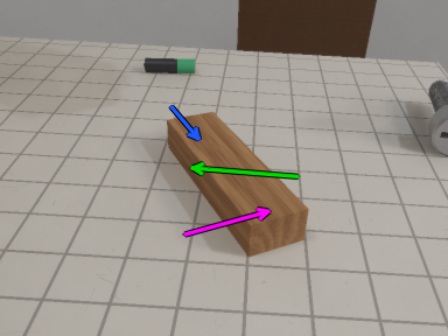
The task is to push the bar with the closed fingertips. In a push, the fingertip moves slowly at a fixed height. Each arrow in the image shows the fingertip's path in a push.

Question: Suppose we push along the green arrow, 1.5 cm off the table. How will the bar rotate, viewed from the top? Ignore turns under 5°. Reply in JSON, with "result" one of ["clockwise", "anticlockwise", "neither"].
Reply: {"result": "clockwise"}
